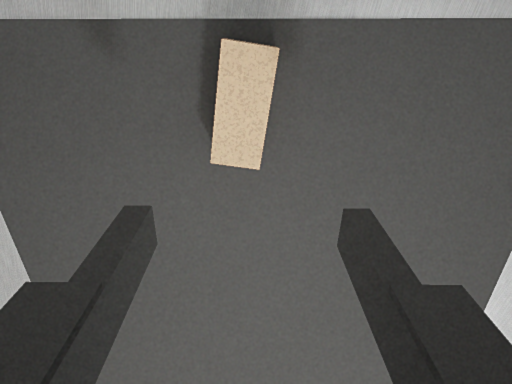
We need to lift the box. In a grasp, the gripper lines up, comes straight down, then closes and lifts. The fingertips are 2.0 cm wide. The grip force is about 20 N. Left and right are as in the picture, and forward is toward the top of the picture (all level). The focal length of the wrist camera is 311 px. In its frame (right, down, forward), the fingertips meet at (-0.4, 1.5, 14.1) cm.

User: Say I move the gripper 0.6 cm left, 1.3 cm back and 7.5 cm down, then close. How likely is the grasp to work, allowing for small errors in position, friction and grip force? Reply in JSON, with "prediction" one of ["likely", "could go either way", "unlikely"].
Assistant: {"prediction": "unlikely"}

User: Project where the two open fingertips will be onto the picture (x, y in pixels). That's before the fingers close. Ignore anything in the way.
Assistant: (179, 180) and (300, 182)
